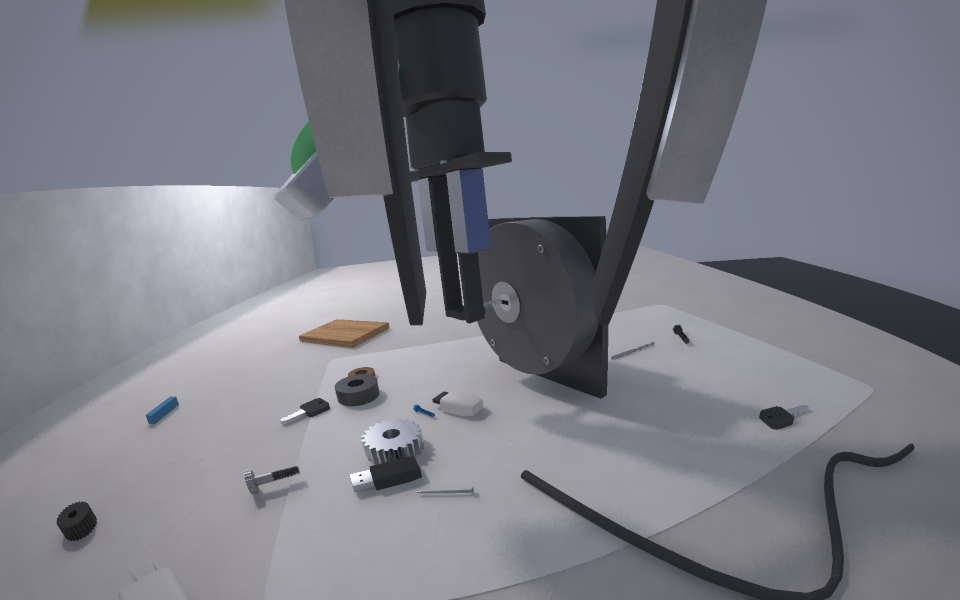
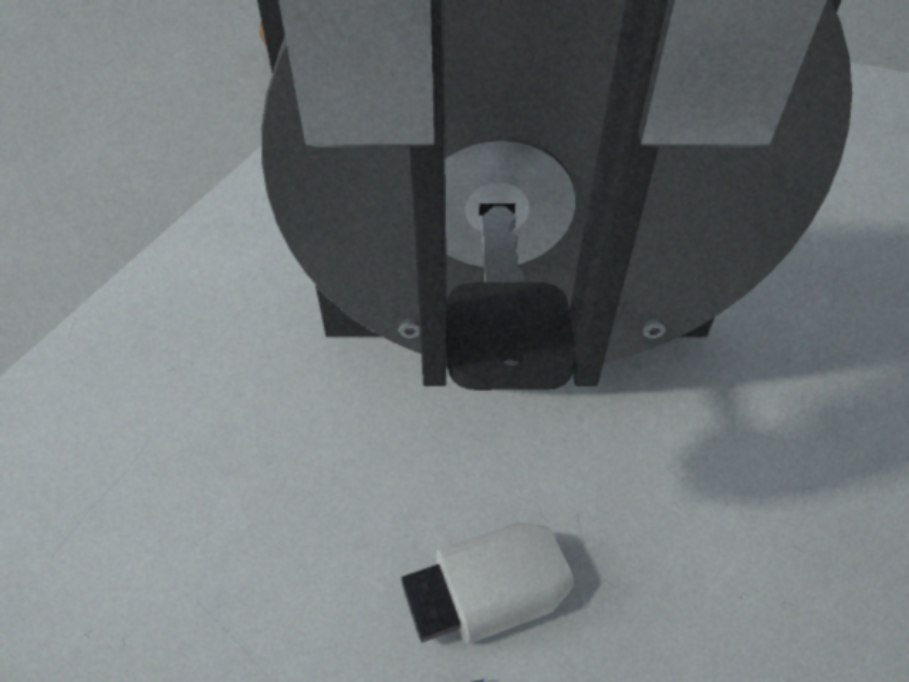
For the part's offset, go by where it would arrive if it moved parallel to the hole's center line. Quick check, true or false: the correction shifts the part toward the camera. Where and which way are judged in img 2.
False
